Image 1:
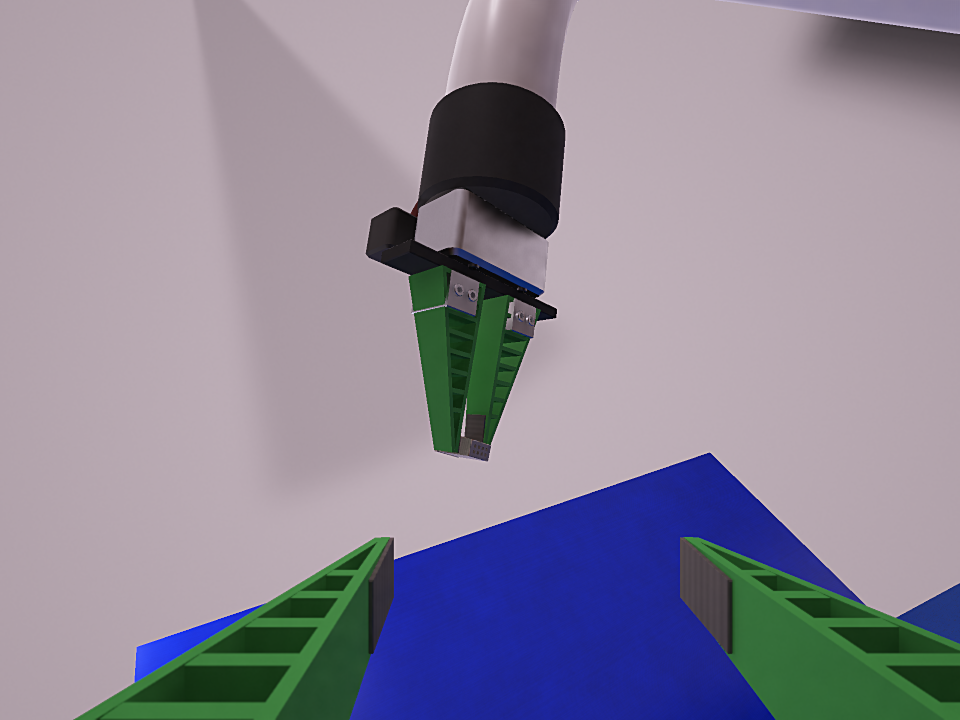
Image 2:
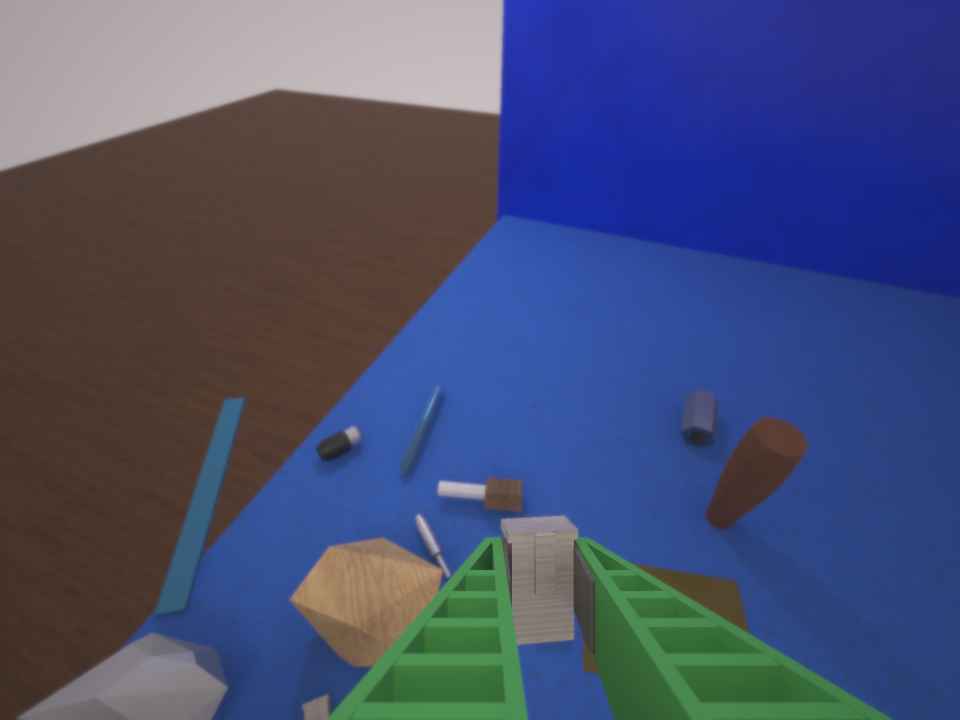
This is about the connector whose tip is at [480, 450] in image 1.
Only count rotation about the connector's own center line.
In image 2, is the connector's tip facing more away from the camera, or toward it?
Away
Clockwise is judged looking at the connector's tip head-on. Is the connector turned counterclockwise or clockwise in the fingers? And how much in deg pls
Clockwise, 8.3°
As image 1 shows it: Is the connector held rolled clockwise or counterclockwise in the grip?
Clockwise
